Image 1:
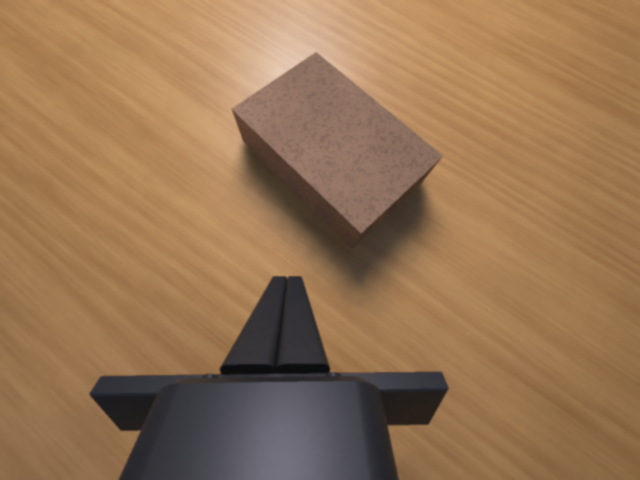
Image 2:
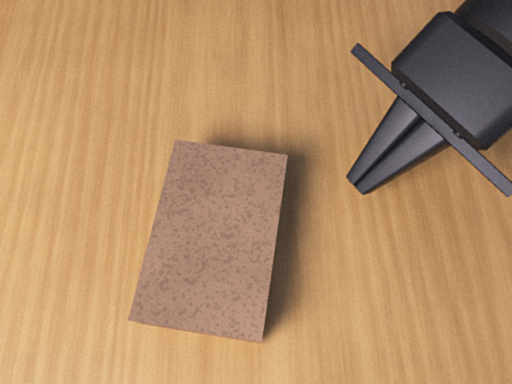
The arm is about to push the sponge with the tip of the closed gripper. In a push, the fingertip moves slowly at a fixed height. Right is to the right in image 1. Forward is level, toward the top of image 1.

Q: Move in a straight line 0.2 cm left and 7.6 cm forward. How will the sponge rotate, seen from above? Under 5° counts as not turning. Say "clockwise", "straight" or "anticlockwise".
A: clockwise

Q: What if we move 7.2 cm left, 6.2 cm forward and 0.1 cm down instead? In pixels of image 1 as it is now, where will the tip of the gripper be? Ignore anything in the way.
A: [159, 173]

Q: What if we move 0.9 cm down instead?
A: [289, 291]

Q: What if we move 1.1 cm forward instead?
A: [288, 265]
